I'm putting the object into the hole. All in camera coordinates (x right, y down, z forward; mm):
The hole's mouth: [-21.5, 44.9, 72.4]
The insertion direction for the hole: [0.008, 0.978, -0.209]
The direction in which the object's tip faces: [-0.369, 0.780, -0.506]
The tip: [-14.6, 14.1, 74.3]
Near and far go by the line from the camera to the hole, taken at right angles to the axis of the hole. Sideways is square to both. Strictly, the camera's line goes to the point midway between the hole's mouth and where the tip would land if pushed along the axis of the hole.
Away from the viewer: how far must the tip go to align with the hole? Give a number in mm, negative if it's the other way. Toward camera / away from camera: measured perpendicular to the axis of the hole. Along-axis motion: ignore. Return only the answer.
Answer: 6.1
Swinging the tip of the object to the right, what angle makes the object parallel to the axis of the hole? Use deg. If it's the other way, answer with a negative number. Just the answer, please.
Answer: 26
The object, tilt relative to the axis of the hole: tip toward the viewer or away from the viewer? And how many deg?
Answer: 15° toward
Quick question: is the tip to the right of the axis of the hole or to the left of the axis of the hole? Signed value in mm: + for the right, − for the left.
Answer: 5.9
